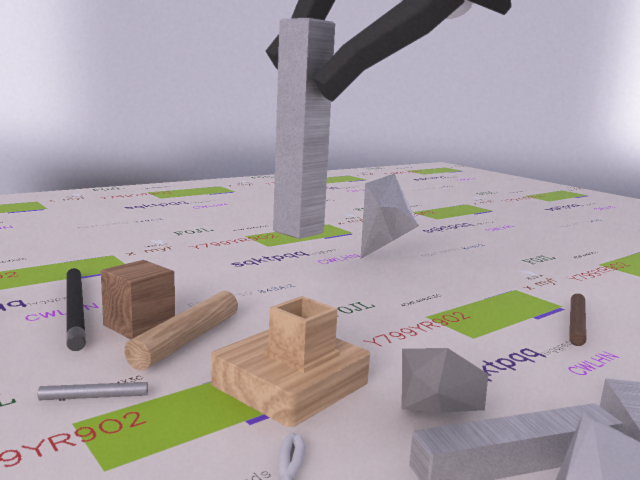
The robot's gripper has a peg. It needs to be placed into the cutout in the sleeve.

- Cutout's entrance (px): (303, 308)
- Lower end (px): (298, 232)
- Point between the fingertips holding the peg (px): (298, 76)
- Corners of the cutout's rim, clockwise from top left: (276, 307), (302, 298), (331, 308), (305, 318)
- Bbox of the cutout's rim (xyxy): [276, 298, 331, 318]
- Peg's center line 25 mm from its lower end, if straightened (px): (300, 184)
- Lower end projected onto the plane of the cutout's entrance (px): (294, 312)

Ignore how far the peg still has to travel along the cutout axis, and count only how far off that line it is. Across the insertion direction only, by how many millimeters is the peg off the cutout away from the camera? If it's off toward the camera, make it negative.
-7 mm

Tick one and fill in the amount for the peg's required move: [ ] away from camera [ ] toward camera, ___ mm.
Away from camera, 7 mm

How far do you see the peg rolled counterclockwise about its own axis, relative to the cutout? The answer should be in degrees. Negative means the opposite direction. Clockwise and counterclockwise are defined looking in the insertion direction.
-1

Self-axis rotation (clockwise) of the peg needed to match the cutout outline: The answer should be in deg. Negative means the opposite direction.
-1

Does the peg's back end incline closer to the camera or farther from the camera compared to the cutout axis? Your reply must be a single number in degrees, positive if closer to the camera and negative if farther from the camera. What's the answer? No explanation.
0
